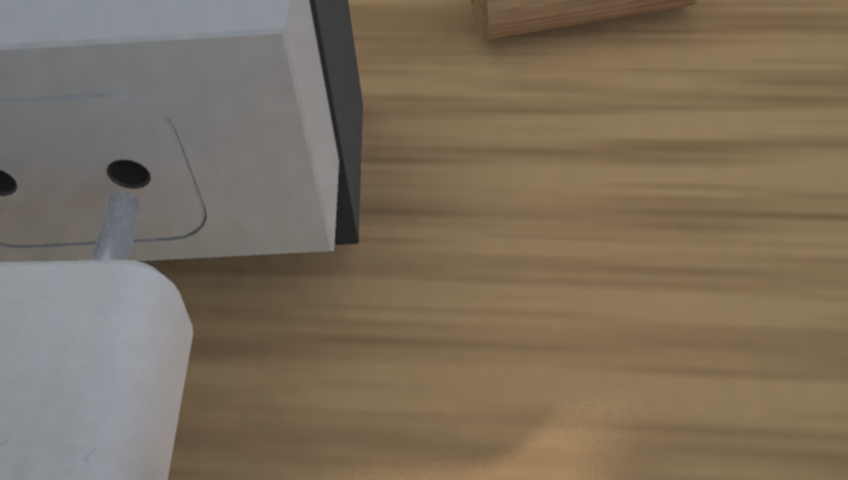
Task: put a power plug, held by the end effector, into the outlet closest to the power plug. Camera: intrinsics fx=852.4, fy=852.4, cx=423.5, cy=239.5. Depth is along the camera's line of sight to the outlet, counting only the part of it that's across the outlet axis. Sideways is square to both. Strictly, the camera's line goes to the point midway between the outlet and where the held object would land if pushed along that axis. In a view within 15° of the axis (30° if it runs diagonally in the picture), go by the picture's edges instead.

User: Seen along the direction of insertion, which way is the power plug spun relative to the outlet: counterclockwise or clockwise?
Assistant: It's spun clockwise.
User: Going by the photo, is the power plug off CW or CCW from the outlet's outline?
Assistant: It's off 3° CW.
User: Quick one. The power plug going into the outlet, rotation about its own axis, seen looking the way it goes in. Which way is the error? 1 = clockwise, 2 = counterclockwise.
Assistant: 1
